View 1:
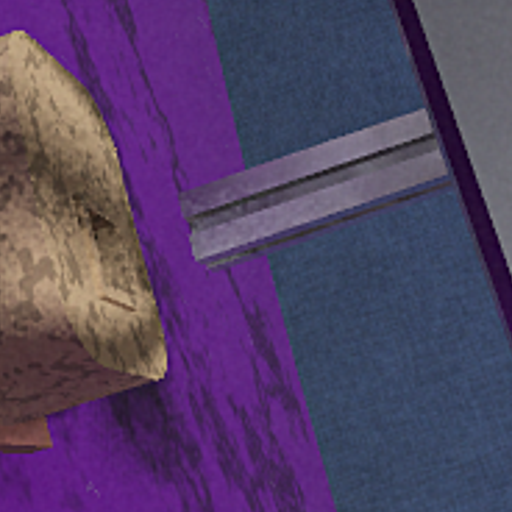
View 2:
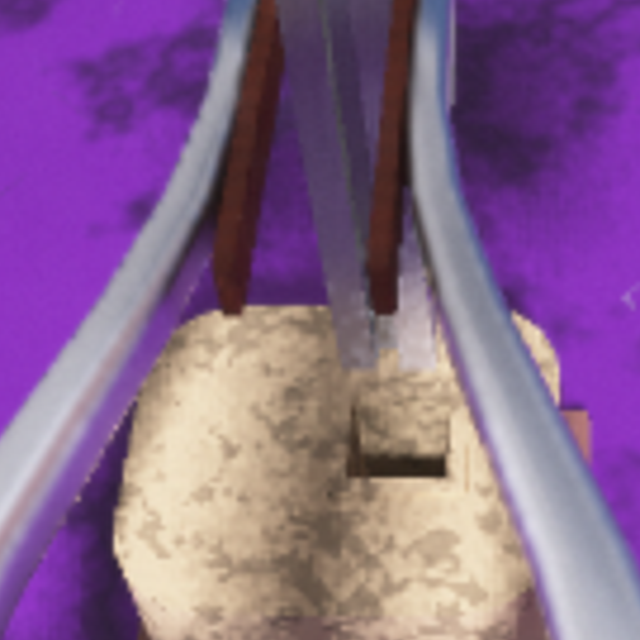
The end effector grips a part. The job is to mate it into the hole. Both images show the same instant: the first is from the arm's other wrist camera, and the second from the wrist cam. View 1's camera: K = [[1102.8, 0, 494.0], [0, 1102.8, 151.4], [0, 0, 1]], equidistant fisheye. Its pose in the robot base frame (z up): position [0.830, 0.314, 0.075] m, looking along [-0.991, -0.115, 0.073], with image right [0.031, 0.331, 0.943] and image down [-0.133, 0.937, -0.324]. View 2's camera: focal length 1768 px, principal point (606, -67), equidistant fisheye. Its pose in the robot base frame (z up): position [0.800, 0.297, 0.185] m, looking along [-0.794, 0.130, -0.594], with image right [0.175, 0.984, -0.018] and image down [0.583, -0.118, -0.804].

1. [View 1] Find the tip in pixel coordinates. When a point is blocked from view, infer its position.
(195, 234)

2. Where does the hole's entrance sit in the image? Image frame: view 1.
(110, 252)

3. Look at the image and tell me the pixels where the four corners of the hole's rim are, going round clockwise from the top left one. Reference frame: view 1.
(86, 207), (114, 224), (132, 295), (105, 283)

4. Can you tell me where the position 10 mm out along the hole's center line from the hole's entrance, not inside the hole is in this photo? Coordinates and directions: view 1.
(174, 230)

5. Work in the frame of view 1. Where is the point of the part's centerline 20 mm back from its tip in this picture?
(326, 189)

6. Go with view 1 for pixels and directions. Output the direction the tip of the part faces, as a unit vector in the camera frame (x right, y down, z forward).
[-0.94, 0.32, -0.07]

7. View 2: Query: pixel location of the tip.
(392, 333)

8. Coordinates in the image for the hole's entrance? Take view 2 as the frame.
(399, 437)

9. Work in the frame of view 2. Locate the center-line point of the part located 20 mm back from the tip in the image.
(371, 200)

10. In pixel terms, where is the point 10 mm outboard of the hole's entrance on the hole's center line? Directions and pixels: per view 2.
(389, 379)

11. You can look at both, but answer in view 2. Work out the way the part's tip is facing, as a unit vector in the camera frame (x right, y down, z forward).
[0.02, 0.80, 0.59]

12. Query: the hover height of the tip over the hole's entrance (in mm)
11.7

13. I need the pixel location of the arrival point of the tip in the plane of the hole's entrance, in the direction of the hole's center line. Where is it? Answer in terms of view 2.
(403, 402)

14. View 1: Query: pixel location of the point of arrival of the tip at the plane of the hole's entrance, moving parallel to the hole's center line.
(122, 259)

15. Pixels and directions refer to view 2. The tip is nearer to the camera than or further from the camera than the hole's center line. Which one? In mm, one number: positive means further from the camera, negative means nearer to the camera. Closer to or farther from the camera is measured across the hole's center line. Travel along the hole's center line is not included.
4.8

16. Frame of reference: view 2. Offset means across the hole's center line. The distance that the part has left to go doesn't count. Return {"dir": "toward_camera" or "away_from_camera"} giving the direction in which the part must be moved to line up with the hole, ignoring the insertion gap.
{"dir": "toward_camera"}

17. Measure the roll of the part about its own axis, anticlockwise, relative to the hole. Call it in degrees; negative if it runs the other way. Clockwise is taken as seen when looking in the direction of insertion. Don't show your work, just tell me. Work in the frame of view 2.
0.0

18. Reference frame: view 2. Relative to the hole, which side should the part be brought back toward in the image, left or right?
Left

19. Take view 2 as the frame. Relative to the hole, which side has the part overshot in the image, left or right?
Right
